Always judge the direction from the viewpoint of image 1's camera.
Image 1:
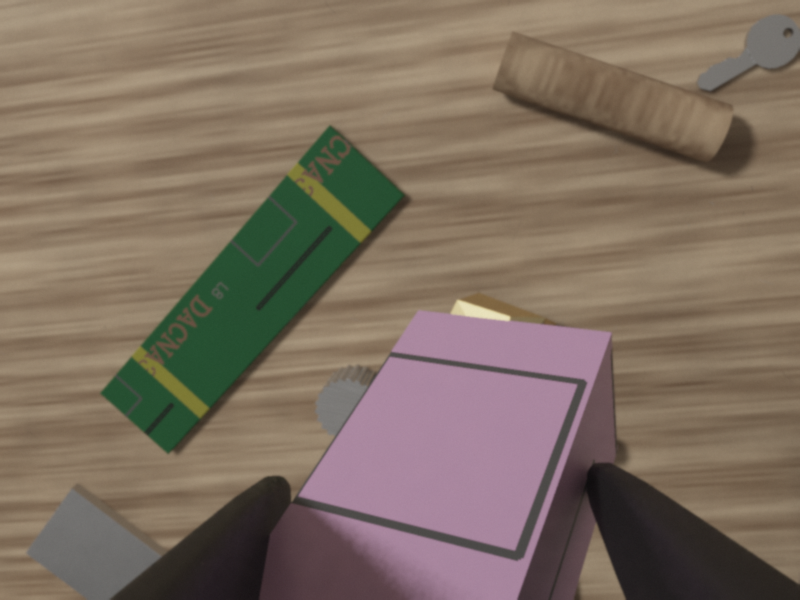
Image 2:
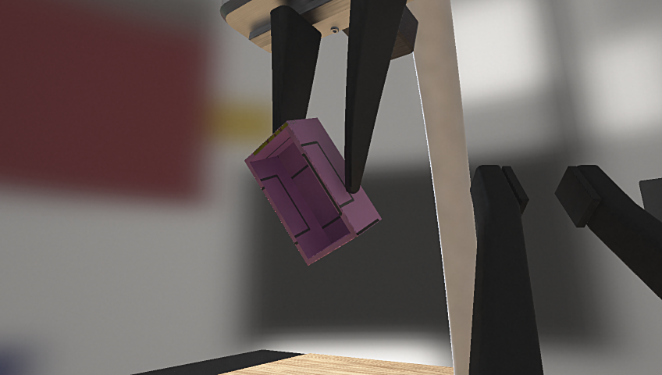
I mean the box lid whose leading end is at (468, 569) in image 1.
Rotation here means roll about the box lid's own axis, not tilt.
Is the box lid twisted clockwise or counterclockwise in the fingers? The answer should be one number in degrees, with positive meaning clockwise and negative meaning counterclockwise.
25
